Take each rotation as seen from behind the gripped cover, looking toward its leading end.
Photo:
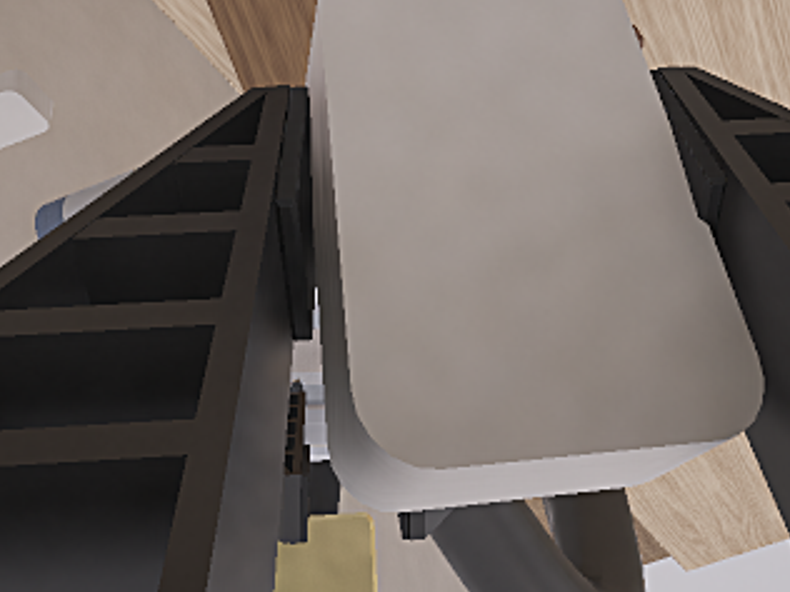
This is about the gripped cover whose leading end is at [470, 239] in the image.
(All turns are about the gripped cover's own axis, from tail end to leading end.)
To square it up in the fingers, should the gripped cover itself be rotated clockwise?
Yes
